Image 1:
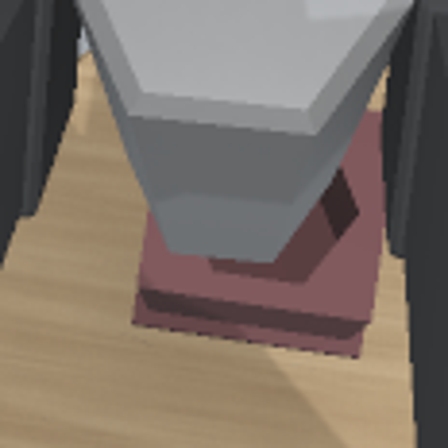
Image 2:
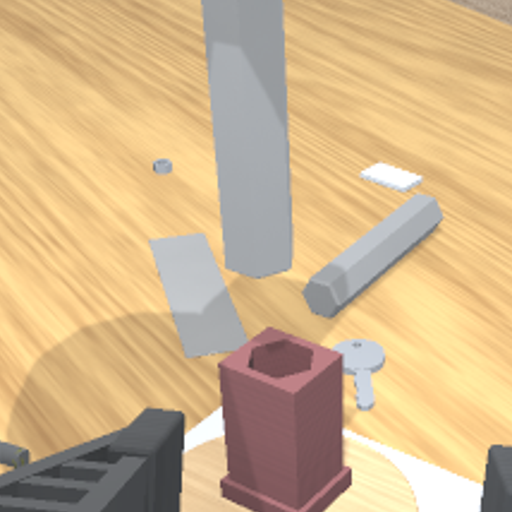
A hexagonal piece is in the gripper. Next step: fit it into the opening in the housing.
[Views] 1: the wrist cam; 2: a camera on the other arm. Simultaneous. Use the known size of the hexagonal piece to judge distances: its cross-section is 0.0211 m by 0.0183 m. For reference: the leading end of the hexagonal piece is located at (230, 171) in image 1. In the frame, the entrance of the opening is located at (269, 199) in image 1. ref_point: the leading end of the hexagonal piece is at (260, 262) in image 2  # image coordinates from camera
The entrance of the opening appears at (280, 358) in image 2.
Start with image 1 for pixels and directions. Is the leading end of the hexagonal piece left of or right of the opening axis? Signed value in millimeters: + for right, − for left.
-4.9
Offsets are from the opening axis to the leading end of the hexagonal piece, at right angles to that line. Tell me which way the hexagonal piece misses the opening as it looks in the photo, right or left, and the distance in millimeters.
Left, 4.9 millimeters
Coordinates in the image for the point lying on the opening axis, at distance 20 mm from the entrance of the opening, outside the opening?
(274, 178)
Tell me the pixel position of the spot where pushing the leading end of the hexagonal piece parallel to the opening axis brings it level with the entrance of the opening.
(228, 205)
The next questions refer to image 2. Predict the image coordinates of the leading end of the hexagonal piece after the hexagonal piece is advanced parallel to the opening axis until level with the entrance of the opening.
(265, 355)
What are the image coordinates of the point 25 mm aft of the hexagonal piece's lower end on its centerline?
(254, 177)
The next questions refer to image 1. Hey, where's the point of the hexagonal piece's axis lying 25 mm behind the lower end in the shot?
(231, 140)
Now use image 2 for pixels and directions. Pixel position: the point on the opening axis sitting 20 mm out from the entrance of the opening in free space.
(278, 299)
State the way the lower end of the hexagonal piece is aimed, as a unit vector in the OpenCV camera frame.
[0.01, 0.75, 0.67]
